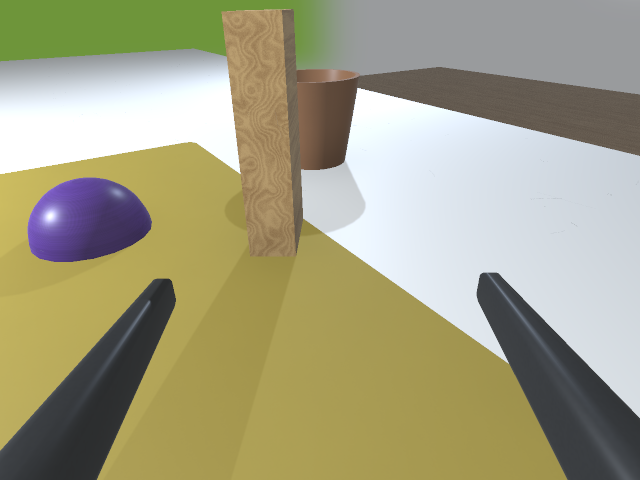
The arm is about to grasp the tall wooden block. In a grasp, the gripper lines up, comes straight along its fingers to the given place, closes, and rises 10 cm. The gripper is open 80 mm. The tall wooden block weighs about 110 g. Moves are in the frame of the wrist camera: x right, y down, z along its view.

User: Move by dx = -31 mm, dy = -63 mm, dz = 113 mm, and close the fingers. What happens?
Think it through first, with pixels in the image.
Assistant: Open fingertips: (188, 145) and (340, 141)
Their height above the table: 66 mm
Way in: clear.
The fingers overlap it by 6 mm from their tips.
Width at the pads: 26 mm
Once gripped, the pads press on it head-on.
Weight: about 110 g
Center of mass: (271, 137)
The pads can hold that.
Answer: It's held firmly, and lifts cleanly.

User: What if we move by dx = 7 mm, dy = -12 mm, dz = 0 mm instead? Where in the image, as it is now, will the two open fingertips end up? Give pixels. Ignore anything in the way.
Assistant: (200, 247) and (504, 241)

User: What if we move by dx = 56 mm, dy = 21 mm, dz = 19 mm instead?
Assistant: (377, 350) and (637, 346)

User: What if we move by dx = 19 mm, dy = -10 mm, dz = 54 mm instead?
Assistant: (270, 249) and (475, 245)

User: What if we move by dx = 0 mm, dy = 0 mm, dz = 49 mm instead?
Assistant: (218, 275) and (430, 271)
